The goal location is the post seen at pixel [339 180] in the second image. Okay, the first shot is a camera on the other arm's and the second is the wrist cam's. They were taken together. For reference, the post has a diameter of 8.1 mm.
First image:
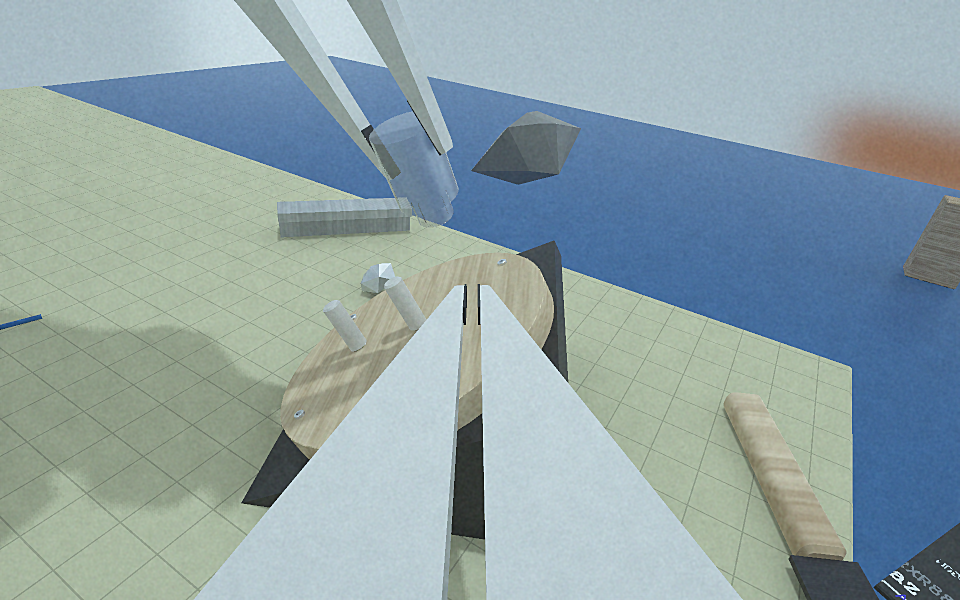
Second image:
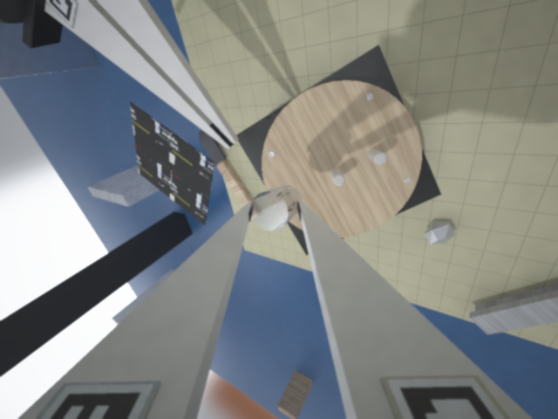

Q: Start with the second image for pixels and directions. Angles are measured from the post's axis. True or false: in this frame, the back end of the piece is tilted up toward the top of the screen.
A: True
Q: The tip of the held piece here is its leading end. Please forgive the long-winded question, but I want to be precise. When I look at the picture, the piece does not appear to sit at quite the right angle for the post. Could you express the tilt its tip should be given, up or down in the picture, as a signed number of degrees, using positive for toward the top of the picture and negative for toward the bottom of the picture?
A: +4°
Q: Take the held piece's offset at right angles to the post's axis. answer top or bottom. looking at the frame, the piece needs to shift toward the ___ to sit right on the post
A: top
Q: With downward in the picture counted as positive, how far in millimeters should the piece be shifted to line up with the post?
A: -8.9 mm
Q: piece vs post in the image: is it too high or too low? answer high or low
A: low
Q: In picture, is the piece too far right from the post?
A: No
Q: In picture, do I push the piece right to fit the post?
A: Yes
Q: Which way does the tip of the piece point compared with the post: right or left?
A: Right
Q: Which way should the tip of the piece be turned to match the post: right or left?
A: Left
